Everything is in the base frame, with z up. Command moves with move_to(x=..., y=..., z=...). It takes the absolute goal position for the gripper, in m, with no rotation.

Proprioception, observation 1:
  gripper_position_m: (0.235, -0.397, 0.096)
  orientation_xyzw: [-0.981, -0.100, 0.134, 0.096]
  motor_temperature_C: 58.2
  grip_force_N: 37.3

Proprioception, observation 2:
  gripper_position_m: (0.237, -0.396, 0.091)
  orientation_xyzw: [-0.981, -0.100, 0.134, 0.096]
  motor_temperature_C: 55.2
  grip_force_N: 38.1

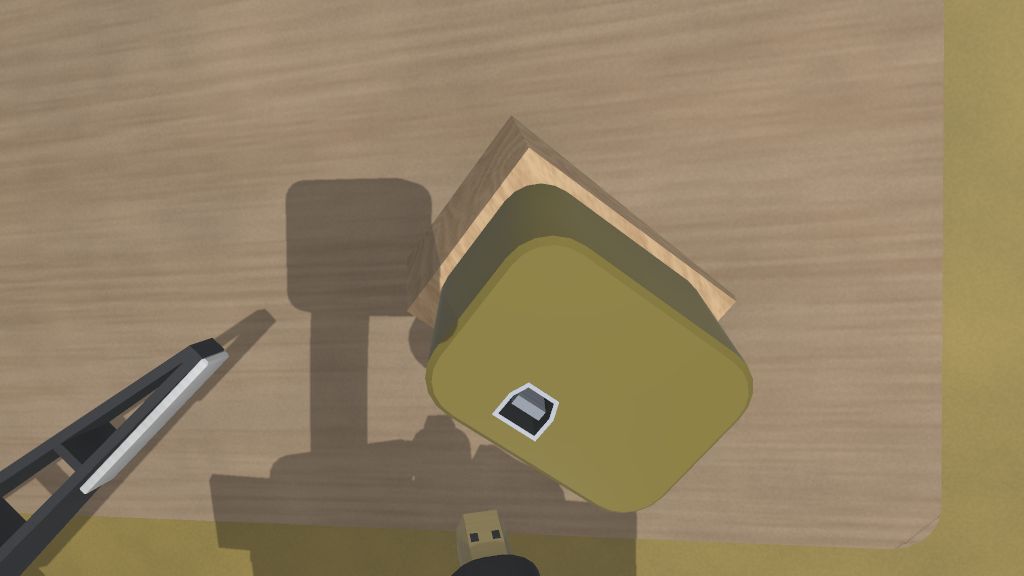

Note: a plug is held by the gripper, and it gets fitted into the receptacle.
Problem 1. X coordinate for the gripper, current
0.237
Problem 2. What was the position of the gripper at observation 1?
(0.235, -0.397, 0.096)
